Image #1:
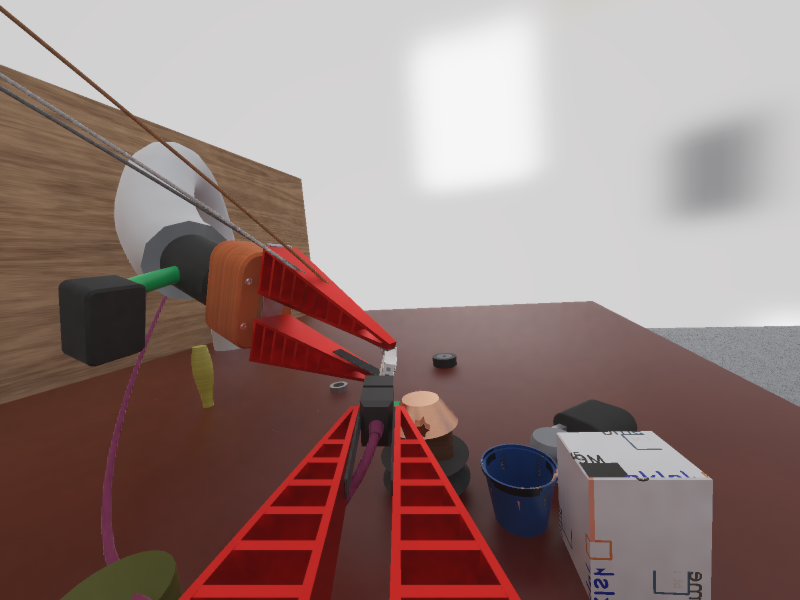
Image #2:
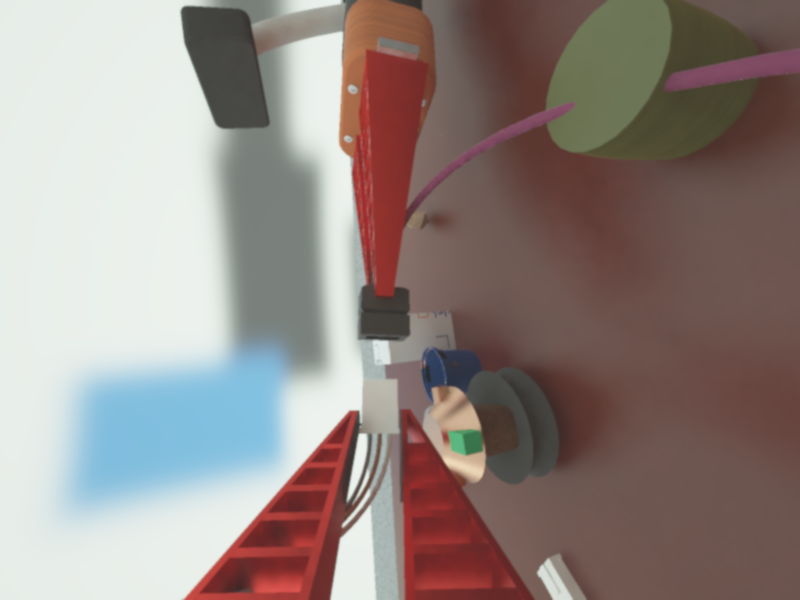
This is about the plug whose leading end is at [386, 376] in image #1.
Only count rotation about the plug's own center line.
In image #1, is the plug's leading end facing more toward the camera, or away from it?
toward
